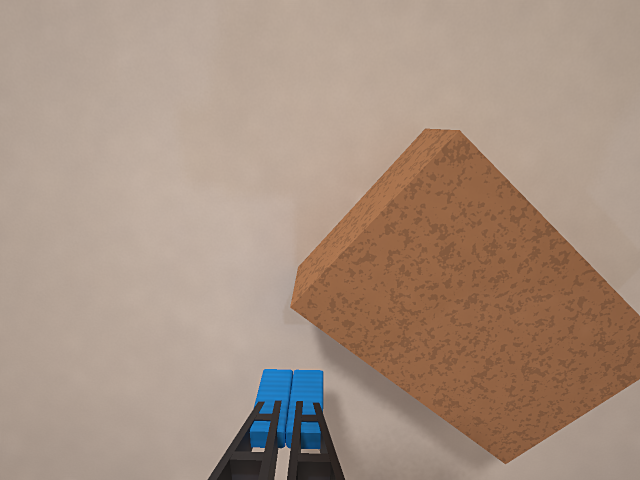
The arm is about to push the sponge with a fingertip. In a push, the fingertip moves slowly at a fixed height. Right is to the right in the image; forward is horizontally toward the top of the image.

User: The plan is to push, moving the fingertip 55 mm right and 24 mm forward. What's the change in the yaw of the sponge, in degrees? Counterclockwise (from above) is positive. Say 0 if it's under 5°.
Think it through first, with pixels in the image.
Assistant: The push goes from (293, 376) to (460, 320).
In the image, it goes mostly right.
The center of mass is at (467, 306). Projected to the push's height, it's at (473, 314).
The push's line passes through the center of mass.
Pushing right, through the center of mass, slides it with almost no turn.
Answer: 0
